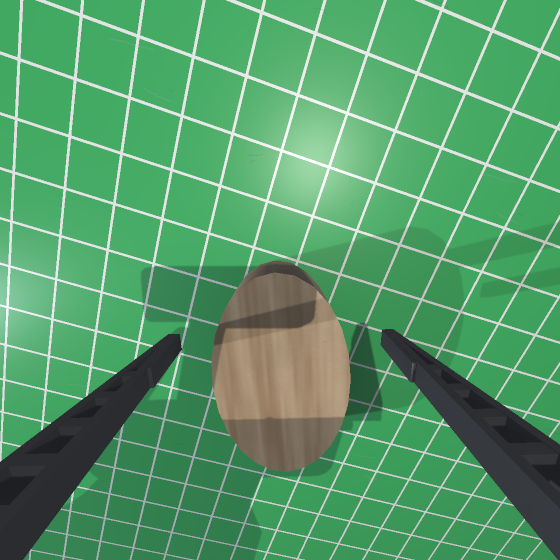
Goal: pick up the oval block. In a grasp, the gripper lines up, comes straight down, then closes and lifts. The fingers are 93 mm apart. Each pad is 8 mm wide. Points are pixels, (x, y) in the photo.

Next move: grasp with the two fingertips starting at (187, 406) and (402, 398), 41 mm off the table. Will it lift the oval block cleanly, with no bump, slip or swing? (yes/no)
no
